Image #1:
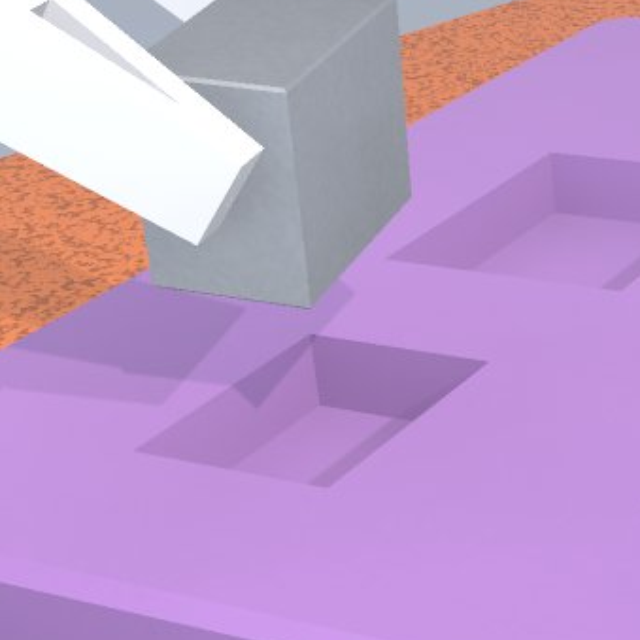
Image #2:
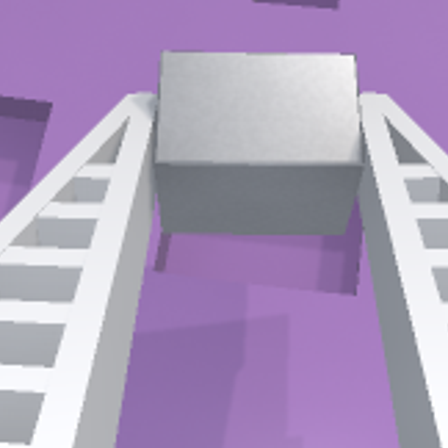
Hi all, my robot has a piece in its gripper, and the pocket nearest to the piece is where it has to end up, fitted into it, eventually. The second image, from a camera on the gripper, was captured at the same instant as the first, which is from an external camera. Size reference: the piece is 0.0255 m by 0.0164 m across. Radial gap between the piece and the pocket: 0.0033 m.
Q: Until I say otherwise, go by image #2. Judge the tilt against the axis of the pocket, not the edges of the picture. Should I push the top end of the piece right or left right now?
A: Left

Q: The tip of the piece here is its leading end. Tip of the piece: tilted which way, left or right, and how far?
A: 6° to the left

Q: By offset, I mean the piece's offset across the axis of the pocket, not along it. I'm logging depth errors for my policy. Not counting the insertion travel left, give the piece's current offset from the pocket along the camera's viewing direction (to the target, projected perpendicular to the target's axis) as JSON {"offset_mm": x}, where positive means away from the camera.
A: {"offset_mm": -1}

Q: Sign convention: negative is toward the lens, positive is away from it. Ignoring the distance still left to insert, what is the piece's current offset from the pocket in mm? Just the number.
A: -1

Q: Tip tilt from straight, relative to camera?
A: 3° toward the camera.

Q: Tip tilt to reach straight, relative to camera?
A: 3° away from the camera.

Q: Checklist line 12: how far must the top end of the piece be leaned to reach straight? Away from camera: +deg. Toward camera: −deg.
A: -3°

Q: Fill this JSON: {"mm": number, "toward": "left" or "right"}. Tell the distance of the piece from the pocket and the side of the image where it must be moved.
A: {"mm": 1, "toward": "right"}

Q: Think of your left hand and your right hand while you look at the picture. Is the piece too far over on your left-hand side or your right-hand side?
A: It's too far over on the left-hand side.

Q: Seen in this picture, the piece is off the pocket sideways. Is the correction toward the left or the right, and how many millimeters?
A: Toward the right, 1 mm

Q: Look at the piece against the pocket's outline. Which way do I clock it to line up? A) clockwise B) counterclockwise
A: A

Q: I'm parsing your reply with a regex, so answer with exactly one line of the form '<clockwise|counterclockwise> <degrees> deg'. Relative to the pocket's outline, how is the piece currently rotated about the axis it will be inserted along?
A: counterclockwise 9 deg

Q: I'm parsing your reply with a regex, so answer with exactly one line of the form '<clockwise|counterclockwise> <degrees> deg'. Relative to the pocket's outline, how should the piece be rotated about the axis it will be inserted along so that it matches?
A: clockwise 9 deg
